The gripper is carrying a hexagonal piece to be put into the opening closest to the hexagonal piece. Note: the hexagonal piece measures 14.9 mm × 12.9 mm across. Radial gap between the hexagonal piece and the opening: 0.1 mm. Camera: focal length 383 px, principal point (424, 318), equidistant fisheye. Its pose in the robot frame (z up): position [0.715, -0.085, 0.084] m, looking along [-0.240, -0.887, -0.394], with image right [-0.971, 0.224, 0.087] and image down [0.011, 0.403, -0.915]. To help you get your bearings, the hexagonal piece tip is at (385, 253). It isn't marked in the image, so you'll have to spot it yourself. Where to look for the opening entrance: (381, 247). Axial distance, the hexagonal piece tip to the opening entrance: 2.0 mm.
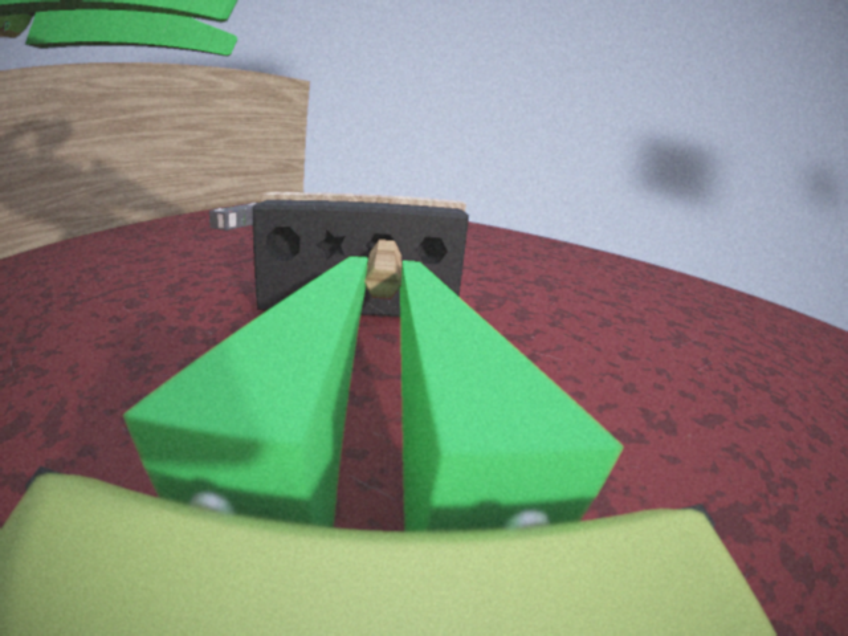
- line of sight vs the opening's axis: 13°
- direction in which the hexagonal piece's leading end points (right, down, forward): [-0.07, -0.42, 0.91]
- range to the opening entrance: 19.1 cm
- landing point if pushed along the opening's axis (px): (385, 252)
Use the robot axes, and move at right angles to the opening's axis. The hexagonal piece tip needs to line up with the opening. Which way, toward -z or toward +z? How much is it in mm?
+z, 2.3 mm
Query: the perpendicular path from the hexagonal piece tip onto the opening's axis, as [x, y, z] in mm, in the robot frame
[2.0, -0.3, 2.3]
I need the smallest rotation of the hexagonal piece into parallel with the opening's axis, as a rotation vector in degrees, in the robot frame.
[1, 0, 1]
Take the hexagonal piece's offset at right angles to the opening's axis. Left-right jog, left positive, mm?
1.8 mm
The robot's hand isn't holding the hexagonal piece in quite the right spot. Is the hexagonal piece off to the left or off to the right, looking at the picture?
It's off to the right.
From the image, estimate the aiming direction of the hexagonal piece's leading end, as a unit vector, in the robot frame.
[-0.15, -0.99, 0.02]
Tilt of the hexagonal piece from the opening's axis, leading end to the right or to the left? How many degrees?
right, 1°
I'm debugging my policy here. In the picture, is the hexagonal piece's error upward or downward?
Downward
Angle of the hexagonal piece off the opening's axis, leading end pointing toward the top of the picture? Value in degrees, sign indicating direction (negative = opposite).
1
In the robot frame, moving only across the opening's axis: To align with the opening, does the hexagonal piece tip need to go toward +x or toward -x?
+x
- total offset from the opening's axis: 3.1 mm
